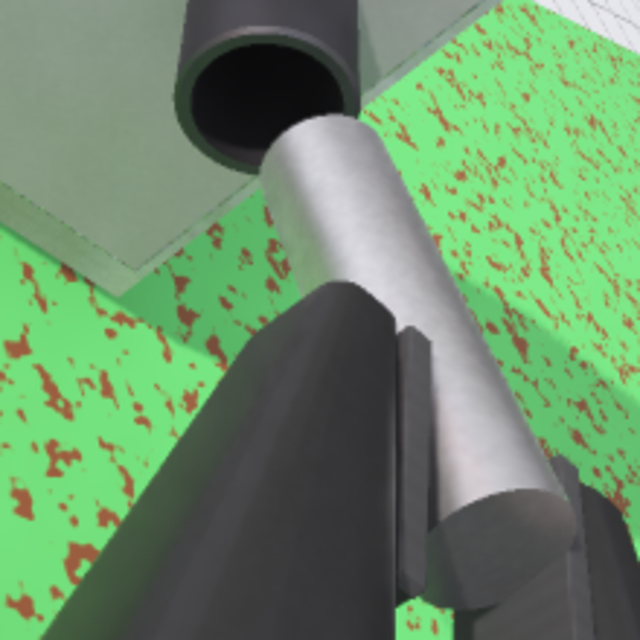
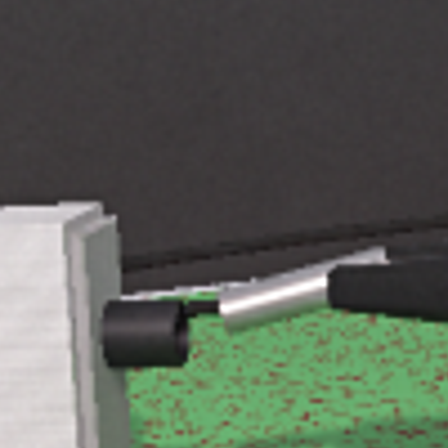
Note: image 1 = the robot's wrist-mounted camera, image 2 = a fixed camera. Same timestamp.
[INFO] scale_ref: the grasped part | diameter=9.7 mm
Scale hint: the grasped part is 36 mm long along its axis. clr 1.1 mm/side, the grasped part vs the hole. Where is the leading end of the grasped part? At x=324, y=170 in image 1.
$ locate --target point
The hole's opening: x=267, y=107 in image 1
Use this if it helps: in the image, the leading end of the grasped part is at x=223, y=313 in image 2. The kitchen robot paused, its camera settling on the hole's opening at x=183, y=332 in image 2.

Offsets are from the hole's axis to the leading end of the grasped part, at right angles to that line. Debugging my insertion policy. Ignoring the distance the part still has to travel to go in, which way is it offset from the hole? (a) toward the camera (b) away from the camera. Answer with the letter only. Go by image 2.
b

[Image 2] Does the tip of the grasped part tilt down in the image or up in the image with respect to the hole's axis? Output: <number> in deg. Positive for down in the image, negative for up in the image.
13

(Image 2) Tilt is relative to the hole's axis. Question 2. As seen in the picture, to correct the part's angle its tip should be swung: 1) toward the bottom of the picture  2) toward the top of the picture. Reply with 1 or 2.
2

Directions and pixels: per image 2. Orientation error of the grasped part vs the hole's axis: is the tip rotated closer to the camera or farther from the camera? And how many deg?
7° closer

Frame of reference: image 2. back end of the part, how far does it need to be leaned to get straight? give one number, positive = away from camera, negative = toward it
-7°
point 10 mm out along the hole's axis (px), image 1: x=263, y=188
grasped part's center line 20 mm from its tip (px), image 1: x=404, y=350
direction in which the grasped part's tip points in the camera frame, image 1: [-0.33, -0.59, 0.74]
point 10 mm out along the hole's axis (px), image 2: x=229, y=331
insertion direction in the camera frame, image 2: [-0.97, 0.04, 0.25]
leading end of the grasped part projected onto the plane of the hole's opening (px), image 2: x=185, y=314
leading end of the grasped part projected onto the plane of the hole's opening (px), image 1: x=324, y=103
